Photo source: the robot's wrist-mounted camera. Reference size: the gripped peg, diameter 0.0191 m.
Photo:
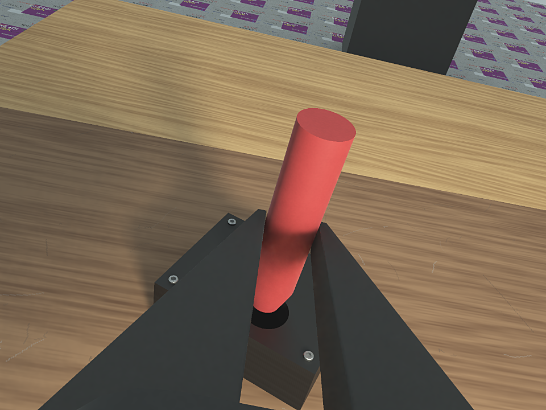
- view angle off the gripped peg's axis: 41 deg
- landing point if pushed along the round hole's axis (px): [264, 302]
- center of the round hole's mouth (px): [266, 309]
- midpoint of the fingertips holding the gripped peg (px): [288, 230]
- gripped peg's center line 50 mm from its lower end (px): [296, 211]
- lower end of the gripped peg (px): [265, 300]
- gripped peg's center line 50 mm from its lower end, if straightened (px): [289, 209]
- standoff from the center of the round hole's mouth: 1.5 mm
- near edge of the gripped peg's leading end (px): [262, 311]
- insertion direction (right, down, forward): [-0.18, 0.77, 0.62]
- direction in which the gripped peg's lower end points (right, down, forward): [-0.23, 0.75, 0.62]
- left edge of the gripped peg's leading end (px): [251, 296]

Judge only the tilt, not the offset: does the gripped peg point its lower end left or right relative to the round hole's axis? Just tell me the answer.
left

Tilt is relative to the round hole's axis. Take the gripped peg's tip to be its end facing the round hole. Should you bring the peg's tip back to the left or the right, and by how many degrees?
The right, 3°

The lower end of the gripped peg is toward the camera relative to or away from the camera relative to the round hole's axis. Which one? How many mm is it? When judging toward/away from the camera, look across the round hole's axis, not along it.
away, 3.3 mm

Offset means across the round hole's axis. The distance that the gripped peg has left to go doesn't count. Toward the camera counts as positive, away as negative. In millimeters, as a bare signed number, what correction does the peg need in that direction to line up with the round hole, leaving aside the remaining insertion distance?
3.3
